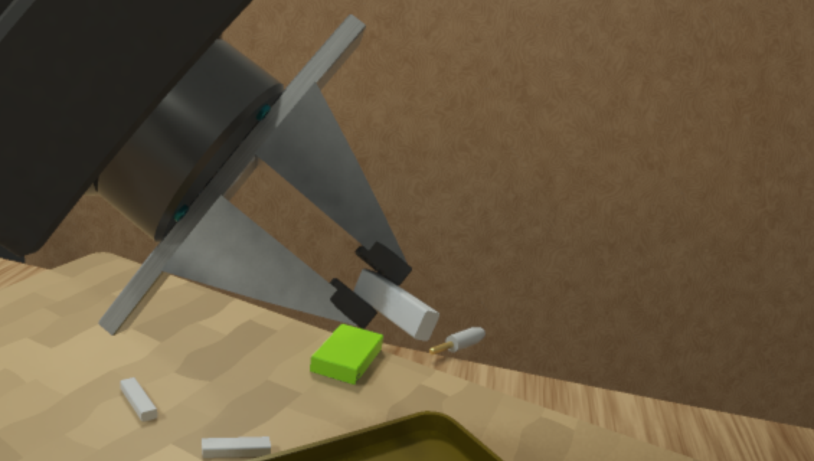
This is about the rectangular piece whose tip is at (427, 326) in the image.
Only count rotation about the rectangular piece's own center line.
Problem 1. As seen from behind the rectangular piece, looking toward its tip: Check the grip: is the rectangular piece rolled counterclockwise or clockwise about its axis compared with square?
Clockwise

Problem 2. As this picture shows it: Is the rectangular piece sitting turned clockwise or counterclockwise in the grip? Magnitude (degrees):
Counterclockwise, 21°

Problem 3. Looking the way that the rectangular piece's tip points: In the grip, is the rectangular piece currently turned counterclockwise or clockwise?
Clockwise
